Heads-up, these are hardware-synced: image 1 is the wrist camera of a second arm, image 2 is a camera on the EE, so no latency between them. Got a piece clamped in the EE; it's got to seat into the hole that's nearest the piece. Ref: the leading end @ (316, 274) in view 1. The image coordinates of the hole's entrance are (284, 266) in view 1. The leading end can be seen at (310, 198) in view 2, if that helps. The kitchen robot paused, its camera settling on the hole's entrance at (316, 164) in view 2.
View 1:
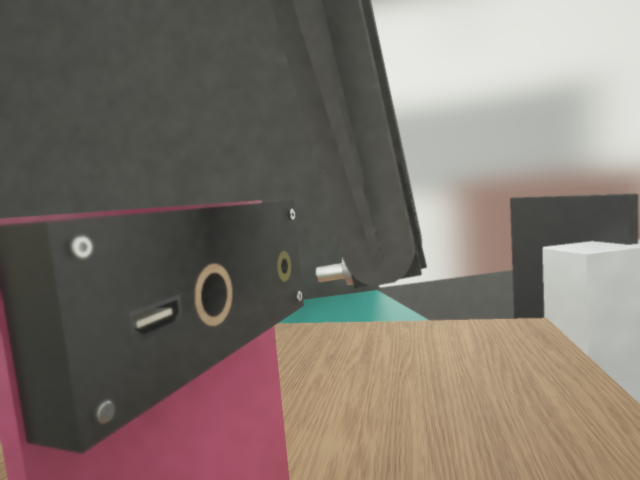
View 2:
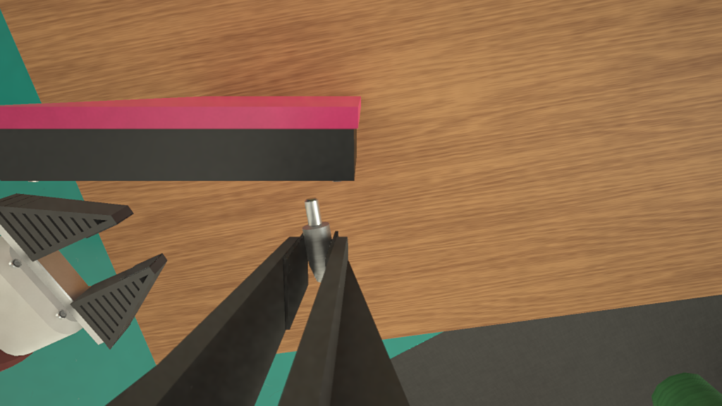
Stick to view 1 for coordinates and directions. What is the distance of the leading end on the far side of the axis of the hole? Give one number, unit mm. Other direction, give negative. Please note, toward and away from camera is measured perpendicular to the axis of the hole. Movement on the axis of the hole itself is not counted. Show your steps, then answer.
View 1: leading end at (316, 274), hole at (284, 266)
View 2: leading end at (310, 198), hole at (316, 164)
Let g be the gap along the axis, d the offset away from view 1's camera, and s the offset downward in view 1
s ≈ 3.4 mm
In view 1 it looks 11.5 mm out along the axis: 0.9 g + 0.44 d - 0.01 s = 11.5
In view 2 it looks -2.7 mm across the axis (right is positive): 1.0 d - 0.04 s = -2.7
Solving: g = 14.1 mm, d = -2.6 mm
=> -2.6
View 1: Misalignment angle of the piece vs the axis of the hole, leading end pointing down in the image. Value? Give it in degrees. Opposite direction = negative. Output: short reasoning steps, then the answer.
Leading end at (316, 274)
10 mm back along its center line: (343, 270)
If it were straight, that would be at (342, 274)
The difference has a component of 3.9 px up in the image
At about 2.82 px/mm, that's 3.9 / 2.82 = 1.4 mm
Its back end leans asin(1.4 / 10) = 8° that way, so its leading end points down in the image
=> 8
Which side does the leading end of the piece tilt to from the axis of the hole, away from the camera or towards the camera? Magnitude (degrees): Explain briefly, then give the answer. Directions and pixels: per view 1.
Leading end at (316, 274)
10 mm back along its center line: (343, 270)
If it were straight, that would be at (342, 274)
The difference has a component of 1.1 px away from the camera
At about 0.9 px/mm, that's 1.1 / 0.9 = 1.2 mm
Its back end leans asin(1.2 / 10) = 7° that way, so its leading end points towards the camera
=> Towards, 7°
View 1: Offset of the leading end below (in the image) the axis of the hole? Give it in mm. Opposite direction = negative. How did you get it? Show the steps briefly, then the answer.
Leading end at (316, 274), hole at (284, 266)
Gap along the axis ≈ 14.1 mm
Pushed straight in, it lands at (281, 275)
Its miss has a component of 9.1 px down in the image
Scale that way ≈ 2.65 px/mm
Offset = 9.1 / 2.65 = 3.4 mm
=> 3.4
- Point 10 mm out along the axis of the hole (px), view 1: (308, 265)
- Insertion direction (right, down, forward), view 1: [-0.93, 0.04, 0.37]
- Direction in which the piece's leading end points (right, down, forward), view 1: [-0.95, 0.17, 0.25]
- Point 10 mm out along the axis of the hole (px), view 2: (317, 190)
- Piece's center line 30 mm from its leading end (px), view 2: (323, 270)
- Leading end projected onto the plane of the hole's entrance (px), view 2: (309, 162)
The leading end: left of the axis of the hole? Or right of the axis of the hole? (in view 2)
Left
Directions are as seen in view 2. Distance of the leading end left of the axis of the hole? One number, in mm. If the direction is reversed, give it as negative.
2.6
